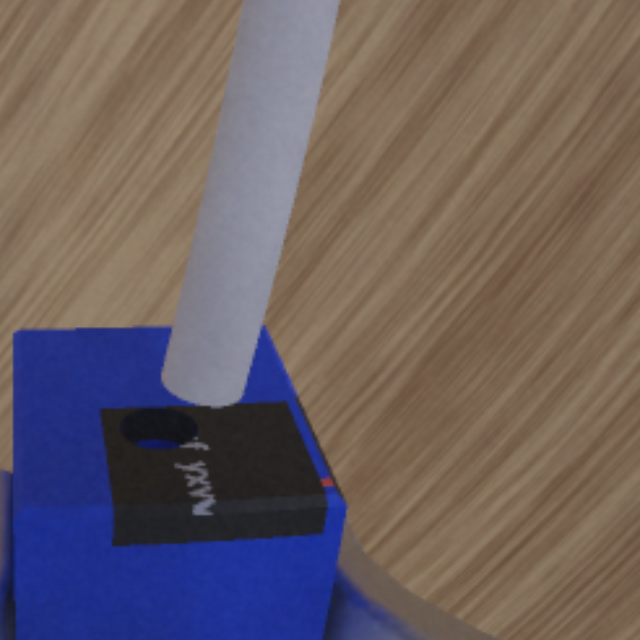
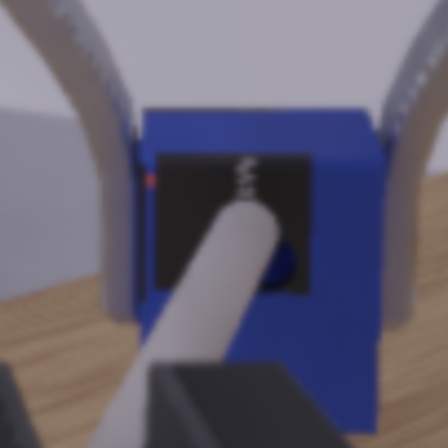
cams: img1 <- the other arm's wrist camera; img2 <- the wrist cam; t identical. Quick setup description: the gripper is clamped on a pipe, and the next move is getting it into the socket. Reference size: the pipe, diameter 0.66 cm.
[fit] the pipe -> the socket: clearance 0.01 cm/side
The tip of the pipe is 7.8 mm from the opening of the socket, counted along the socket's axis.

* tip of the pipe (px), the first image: [202, 384]
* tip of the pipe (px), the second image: [246, 231]
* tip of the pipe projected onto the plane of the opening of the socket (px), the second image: [244, 210]

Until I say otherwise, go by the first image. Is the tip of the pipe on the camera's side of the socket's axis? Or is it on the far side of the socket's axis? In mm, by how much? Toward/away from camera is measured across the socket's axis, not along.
5.6 mm to the camera's side

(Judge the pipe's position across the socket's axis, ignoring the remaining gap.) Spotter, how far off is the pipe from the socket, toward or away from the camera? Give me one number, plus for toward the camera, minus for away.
+5.6 mm
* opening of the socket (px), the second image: [265, 263]
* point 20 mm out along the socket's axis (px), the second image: [272, 323]
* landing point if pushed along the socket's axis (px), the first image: [196, 465]
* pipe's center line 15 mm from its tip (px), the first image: [245, 207]
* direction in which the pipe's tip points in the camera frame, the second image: [0.38, -0.23, 0.90]

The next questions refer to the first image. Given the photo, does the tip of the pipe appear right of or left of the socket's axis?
right

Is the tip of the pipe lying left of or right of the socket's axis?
right
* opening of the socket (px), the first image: [158, 427]

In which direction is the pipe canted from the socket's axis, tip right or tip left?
left
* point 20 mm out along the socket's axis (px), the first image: [168, 211]
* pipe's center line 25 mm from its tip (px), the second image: [210, 300]

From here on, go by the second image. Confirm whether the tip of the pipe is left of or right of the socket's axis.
left

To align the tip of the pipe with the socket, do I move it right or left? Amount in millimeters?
1.7 mm right
